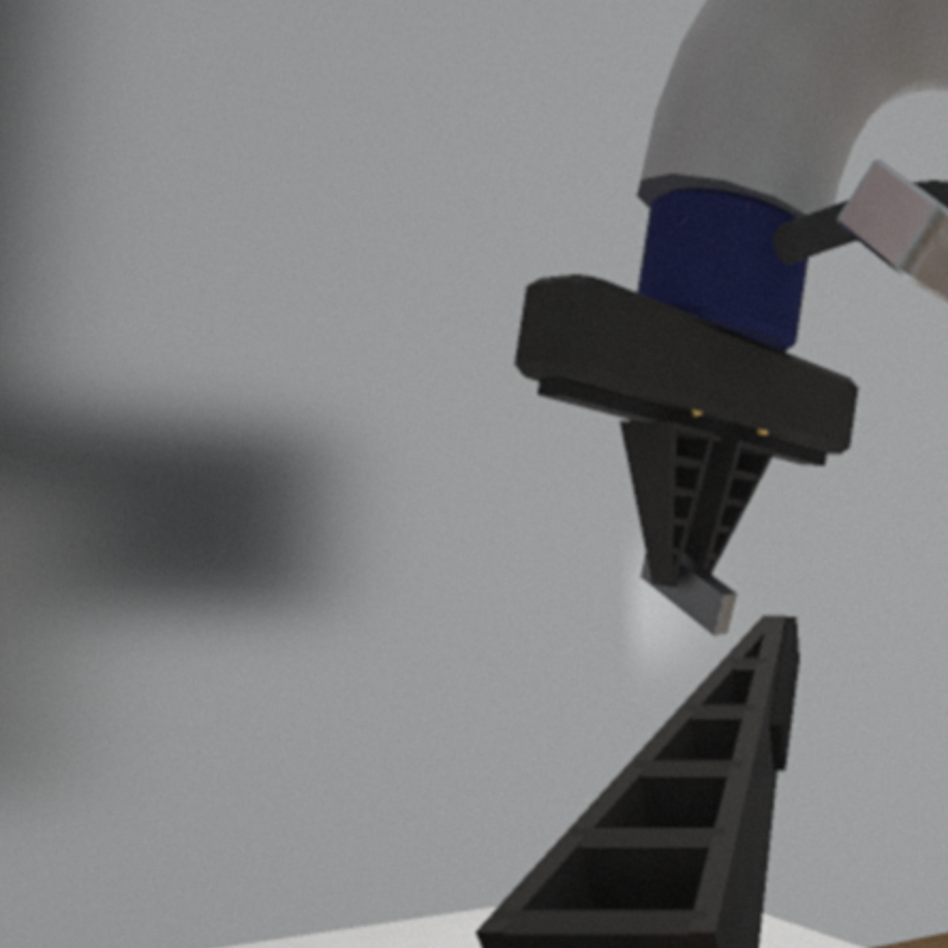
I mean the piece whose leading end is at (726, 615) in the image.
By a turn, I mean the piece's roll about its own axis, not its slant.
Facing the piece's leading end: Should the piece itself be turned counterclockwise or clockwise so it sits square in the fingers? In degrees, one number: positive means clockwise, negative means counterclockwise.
13
